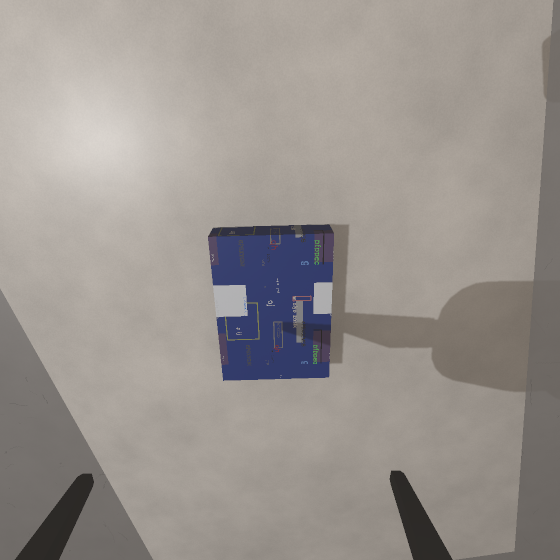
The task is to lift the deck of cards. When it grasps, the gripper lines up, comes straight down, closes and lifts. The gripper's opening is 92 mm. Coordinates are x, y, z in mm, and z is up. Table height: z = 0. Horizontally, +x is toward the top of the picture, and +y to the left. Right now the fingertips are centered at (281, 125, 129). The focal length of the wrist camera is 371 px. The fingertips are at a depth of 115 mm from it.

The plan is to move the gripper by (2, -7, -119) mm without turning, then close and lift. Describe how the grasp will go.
It's held firmly, and lifts cleanly.

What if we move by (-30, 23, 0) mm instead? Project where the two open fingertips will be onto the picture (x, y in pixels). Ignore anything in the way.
(41, 541) and (311, 538)

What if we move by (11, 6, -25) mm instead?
(101, 395) and (357, 393)

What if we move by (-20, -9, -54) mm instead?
(172, 405) and (370, 403)
